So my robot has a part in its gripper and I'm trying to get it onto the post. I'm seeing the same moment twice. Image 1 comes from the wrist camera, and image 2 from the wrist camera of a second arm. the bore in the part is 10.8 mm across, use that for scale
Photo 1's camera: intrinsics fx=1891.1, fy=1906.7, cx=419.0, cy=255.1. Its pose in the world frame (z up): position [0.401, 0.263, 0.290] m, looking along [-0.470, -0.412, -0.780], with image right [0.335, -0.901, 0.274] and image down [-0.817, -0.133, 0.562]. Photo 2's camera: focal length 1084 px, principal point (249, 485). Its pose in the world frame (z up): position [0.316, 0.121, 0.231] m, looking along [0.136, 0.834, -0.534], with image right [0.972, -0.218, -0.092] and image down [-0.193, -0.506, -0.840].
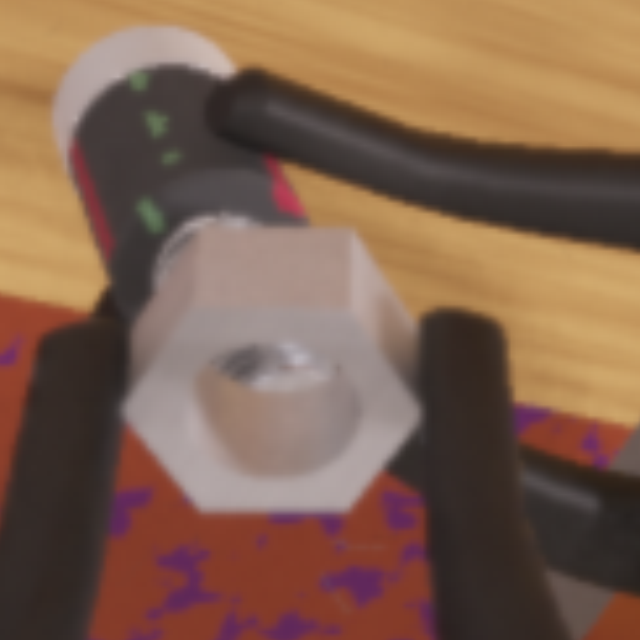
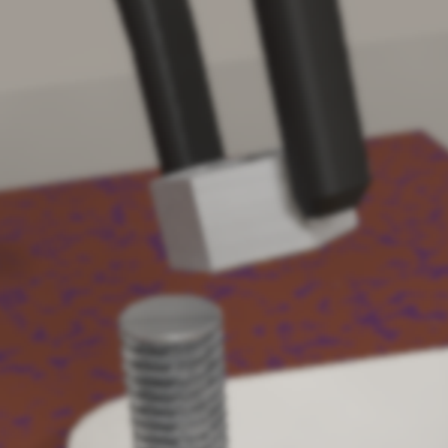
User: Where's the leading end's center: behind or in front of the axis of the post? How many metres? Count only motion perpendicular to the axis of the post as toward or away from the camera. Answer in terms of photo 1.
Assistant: 0.0111 m in front
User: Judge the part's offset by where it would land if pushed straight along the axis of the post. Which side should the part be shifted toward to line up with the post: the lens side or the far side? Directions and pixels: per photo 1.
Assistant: the far side
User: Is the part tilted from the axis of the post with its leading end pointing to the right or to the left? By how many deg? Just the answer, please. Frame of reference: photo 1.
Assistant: 17 degrees right
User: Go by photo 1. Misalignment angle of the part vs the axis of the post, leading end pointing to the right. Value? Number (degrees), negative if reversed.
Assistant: 17
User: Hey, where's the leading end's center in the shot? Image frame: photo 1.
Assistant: (277, 326)
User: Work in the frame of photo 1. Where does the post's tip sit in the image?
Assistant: (285, 428)
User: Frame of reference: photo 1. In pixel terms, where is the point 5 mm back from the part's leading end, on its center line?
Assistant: (274, 376)
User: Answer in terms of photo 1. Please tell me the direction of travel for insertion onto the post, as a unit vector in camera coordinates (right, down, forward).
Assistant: [-0.32, -0.52, 0.79]
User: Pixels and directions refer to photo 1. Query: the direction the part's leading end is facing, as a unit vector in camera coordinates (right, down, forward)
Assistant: [-0.03, -0.58, 0.81]
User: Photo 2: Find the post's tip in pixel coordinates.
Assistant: (170, 314)
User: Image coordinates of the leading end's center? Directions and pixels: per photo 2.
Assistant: (263, 248)
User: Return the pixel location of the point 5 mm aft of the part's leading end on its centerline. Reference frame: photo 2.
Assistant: (252, 197)
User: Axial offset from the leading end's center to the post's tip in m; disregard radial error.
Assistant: 0.0035 m
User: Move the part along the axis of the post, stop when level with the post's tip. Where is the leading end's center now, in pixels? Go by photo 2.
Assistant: (264, 282)
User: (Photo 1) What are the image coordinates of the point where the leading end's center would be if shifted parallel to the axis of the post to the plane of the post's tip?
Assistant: (263, 297)
